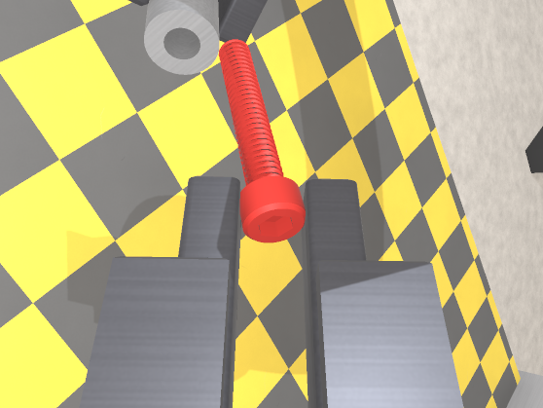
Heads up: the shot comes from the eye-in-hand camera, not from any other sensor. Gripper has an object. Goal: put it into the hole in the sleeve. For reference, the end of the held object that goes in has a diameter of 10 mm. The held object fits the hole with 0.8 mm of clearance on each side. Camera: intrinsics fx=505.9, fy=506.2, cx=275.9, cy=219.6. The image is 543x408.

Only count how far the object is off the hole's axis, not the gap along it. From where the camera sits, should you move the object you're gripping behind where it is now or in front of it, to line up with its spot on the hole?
Behind
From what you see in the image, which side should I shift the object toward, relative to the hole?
The left
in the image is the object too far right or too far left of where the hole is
too far right
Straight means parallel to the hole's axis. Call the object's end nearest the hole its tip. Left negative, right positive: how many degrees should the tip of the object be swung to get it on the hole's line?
6.3°
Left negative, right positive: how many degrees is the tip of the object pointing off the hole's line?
-6.3°
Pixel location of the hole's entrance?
(182, 44)
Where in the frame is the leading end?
(234, 52)
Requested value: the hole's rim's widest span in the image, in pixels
37 px
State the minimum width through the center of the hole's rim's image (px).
31 px
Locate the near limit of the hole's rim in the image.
(181, 27)
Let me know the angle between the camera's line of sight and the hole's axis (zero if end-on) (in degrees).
34.6°
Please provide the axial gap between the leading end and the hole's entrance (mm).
7.2 mm
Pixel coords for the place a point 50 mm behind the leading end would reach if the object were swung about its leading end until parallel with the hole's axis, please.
(241, 172)
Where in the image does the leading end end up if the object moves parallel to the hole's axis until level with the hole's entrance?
(233, 38)
